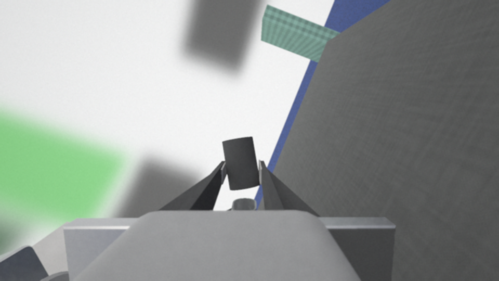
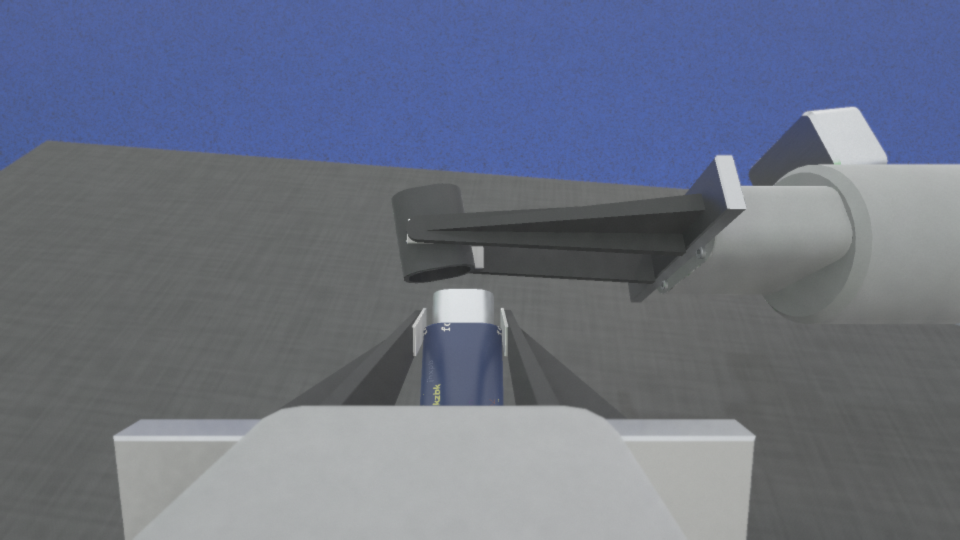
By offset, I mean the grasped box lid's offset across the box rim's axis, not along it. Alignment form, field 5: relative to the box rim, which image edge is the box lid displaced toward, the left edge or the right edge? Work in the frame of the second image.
Left edge
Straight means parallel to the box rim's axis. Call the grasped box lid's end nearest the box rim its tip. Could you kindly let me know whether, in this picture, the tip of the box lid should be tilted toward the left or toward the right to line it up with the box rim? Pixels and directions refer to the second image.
The tip should be tilted toward the left.
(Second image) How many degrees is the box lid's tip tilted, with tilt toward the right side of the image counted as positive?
11°
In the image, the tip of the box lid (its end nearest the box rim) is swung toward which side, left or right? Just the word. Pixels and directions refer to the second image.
right
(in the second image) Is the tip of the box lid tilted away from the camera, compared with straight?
Yes
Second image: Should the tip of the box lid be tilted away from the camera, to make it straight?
No
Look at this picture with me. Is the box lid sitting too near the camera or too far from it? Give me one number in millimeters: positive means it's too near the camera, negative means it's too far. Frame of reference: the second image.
-1.4 mm
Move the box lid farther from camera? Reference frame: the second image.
No
